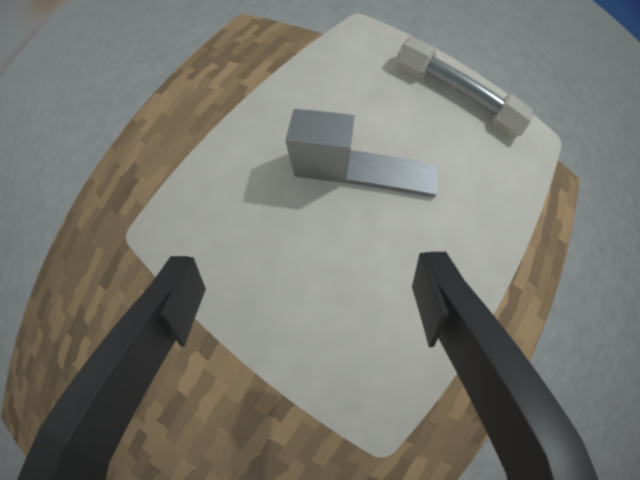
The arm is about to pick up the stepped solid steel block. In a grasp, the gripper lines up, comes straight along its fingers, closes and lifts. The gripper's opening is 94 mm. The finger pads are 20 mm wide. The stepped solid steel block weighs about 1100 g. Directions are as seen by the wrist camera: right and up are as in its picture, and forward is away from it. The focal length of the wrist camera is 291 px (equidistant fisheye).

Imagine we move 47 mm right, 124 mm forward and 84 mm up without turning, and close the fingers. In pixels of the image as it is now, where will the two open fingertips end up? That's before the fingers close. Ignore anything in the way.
(312, 159) and (418, 160)

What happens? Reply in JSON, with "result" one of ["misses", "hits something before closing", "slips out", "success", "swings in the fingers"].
{"result": "hits something before closing"}
